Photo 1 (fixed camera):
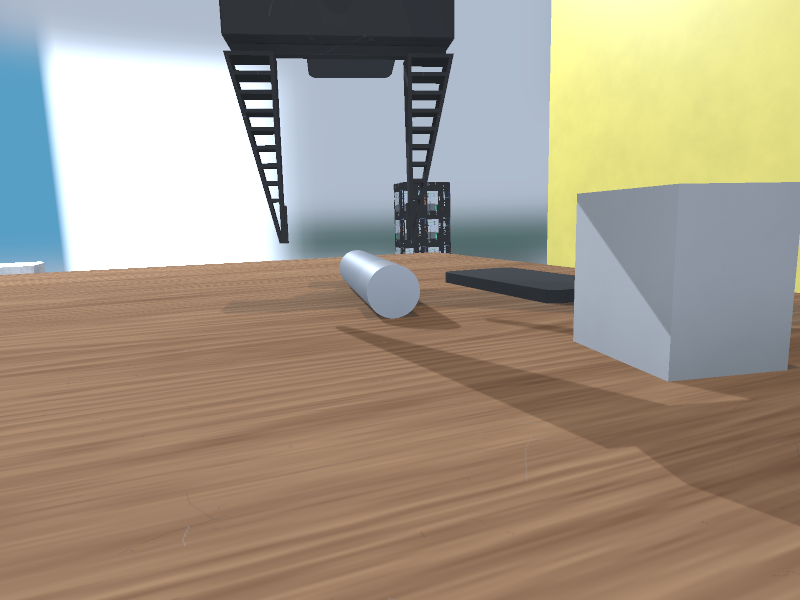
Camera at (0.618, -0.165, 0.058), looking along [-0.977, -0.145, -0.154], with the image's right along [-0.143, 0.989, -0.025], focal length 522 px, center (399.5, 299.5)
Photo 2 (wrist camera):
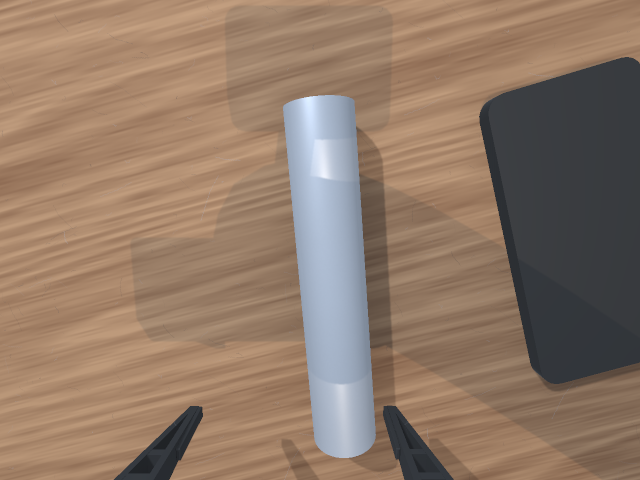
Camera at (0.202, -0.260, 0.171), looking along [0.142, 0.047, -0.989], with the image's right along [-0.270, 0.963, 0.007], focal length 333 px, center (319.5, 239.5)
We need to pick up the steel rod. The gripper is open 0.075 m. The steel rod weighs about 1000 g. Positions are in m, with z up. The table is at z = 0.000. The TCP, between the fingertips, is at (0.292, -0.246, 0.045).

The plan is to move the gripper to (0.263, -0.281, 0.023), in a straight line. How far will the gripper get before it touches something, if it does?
About 0.031 m
